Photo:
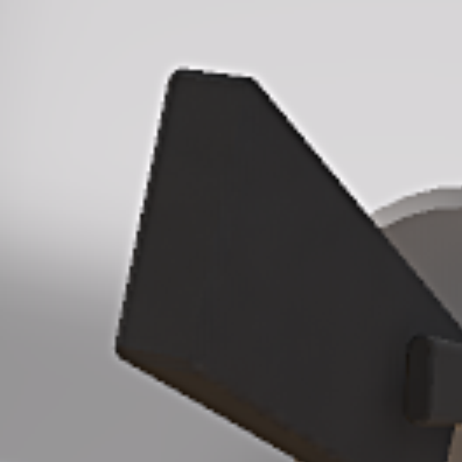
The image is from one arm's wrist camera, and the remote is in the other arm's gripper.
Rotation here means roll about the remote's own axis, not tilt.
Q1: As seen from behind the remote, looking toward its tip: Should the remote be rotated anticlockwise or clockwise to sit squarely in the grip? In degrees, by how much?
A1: clockwise, 7°

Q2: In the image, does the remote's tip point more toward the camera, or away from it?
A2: toward

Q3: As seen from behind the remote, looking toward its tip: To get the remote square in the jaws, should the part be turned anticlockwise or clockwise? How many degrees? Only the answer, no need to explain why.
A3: clockwise, 7°
